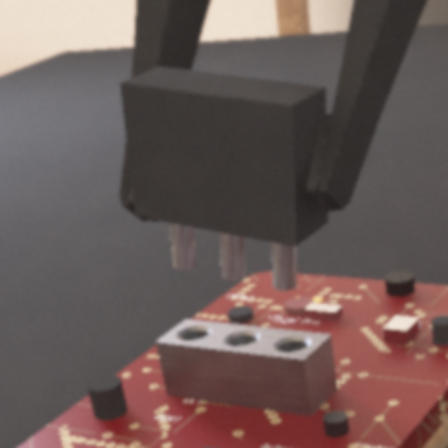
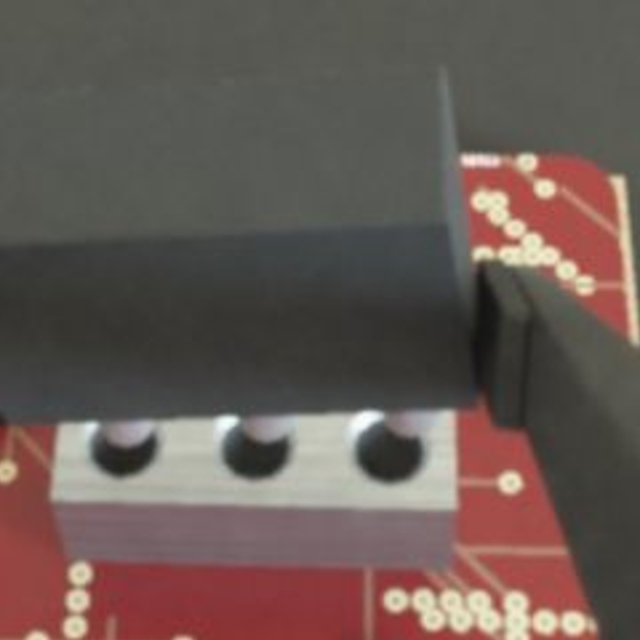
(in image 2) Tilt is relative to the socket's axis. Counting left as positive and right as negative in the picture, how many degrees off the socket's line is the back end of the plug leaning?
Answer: 6°
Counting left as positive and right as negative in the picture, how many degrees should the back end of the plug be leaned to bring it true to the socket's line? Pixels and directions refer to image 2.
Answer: -6°
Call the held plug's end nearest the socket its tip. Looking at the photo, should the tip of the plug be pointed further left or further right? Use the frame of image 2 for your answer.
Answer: It should be pointed further left.
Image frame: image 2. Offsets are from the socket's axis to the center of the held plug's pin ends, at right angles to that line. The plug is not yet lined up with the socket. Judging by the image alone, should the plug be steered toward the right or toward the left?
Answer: Toward the left
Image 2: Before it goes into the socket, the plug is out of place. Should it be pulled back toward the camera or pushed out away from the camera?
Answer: Pushed out
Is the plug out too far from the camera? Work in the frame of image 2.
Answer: No
